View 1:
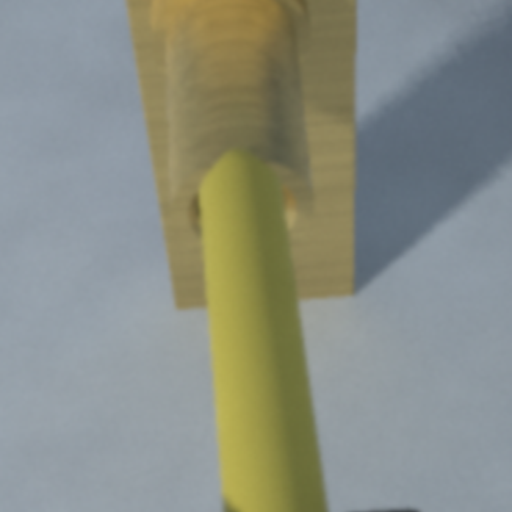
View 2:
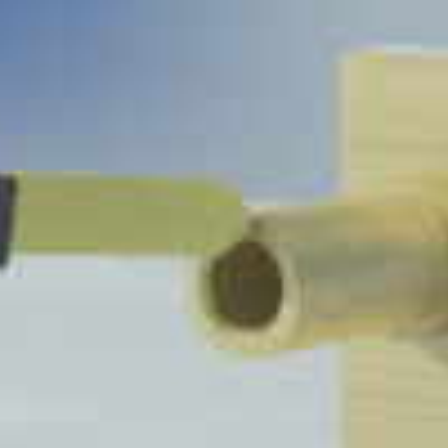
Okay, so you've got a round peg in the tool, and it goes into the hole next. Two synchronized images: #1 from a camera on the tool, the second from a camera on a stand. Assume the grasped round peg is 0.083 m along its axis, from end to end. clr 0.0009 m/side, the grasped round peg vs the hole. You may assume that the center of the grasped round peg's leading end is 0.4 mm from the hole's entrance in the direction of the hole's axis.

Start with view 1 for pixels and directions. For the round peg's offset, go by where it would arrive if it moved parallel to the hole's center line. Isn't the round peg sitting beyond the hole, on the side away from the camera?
No
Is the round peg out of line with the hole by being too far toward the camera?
Yes
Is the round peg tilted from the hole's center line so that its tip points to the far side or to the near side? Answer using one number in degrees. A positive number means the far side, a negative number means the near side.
7
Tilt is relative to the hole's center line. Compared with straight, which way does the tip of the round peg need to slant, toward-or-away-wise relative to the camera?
Toward the camera
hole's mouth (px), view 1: (242, 212)
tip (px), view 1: (237, 163)
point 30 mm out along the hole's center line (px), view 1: (255, 404)
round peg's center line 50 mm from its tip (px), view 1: (272, 482)
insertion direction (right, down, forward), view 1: [-0.04, -0.83, 0.56]
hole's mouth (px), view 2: (240, 287)
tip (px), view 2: (237, 217)
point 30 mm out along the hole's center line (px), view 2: (83, 316)
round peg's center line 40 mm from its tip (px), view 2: (33, 213)
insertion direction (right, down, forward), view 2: [0.67, -0.12, 0.73]
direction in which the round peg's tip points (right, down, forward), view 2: [0.65, 0.00, 0.76]
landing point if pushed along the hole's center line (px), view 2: (239, 217)
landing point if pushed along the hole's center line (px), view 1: (237, 161)
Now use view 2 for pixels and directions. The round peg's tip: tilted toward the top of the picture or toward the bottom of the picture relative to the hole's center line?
down
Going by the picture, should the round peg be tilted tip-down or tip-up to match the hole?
tip-up
